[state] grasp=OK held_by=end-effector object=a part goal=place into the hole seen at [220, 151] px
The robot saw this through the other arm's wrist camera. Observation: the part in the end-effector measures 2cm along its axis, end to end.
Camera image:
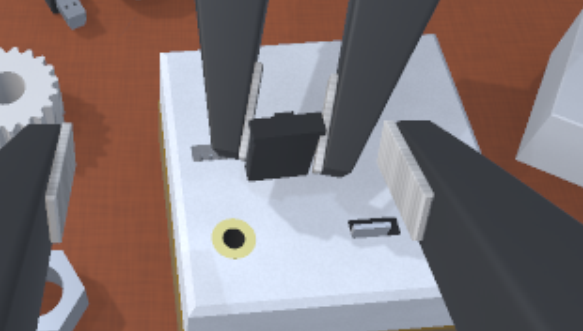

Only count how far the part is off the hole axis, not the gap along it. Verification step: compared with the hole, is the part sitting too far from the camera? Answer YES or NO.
NO

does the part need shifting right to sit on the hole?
no

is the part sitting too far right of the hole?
yes

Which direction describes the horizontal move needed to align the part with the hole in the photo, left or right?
Left

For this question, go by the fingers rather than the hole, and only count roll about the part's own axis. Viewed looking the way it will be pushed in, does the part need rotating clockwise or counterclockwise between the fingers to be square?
clockwise

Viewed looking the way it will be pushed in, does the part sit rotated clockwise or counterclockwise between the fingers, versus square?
counterclockwise
